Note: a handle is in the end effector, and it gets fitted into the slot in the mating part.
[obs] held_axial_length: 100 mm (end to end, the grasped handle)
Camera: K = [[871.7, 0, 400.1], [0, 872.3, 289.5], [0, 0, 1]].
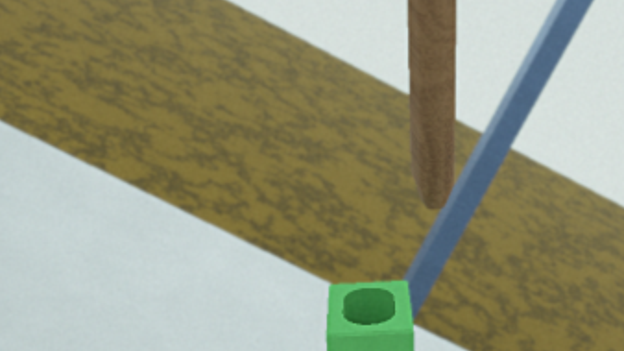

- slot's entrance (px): (368, 305)
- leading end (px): (432, 200)
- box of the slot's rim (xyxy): [342, 287, 395, 324]
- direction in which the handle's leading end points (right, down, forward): [0.03, 0.80, 0.61]
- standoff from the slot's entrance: 11.9 mm
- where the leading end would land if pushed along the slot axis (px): (433, 273)
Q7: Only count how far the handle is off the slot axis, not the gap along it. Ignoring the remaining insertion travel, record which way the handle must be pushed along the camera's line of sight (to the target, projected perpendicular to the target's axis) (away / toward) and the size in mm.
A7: Toward, 9.9 mm
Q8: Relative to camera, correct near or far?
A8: Near
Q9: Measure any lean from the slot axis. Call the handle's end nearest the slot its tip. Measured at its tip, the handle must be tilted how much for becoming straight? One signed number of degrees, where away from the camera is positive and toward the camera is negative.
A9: -11°
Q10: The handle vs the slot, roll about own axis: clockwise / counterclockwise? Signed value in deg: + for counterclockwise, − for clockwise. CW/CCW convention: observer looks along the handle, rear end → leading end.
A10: 12
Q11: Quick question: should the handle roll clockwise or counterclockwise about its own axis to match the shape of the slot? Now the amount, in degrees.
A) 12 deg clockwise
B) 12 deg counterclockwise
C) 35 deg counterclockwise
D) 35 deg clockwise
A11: A
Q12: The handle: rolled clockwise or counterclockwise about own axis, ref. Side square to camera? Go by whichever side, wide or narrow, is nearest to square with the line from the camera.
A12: counterclockwise
